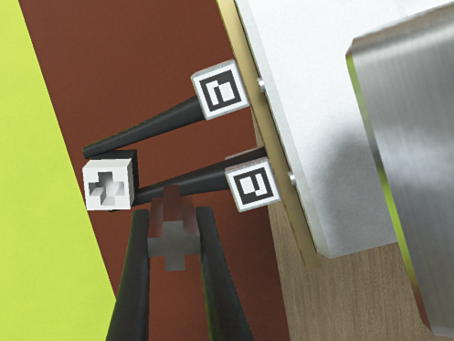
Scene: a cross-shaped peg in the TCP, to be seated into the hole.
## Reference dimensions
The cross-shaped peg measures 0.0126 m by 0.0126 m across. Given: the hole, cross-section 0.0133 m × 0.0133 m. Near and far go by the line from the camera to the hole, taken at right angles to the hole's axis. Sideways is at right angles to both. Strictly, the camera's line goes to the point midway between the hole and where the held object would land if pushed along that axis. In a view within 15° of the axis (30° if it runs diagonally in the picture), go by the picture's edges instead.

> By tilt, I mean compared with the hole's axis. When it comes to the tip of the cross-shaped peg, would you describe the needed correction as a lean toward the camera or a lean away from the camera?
Toward

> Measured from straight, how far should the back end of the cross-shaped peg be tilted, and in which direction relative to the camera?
5°, away from the camera

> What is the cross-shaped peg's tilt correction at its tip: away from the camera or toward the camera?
The tip needs 5° toward the camera.

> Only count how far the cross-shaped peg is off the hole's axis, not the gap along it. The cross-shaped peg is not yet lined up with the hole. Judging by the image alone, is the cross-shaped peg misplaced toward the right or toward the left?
Toward the right

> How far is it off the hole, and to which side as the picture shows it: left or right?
22.7 mm to the right

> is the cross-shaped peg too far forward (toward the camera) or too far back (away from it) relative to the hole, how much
too far forward, 11.5 mm

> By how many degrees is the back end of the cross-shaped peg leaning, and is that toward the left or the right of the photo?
3°, toward the right.

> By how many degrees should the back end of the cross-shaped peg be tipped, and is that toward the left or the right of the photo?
3°, toward the left.
